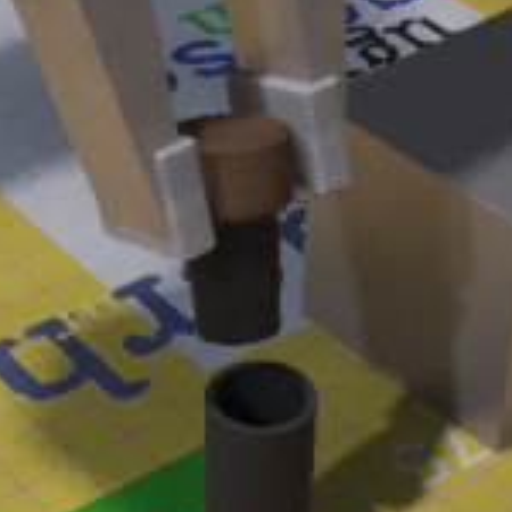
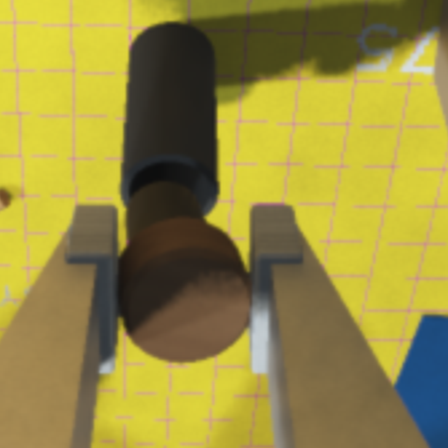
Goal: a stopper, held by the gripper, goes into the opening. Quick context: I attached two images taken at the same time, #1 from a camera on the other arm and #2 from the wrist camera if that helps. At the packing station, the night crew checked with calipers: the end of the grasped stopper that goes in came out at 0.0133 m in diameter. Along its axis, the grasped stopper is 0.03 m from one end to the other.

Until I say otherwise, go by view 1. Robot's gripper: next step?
Tilt the stopper's tail end 5° right and 18° to the near side, pivoting on its leading end. Shift the stopper 3.4 mm right and 2.5 mm to the near side. Then slide it straight in.
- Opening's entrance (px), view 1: [260, 396]
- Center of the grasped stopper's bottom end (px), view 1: [238, 330]
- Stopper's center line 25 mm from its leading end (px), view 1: [226, 160]
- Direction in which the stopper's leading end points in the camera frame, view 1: [0.06, 0.89, 0.44]
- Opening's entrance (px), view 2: [169, 192]
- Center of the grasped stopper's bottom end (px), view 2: [162, 216]
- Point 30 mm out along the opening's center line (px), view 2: [167, 326]
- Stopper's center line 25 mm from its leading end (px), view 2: [184, 294]
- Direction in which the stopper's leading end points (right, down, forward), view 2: [-0.13, -0.34, 0.93]
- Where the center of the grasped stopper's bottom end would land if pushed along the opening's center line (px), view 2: [163, 173]
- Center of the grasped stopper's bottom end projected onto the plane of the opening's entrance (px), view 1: [237, 384]
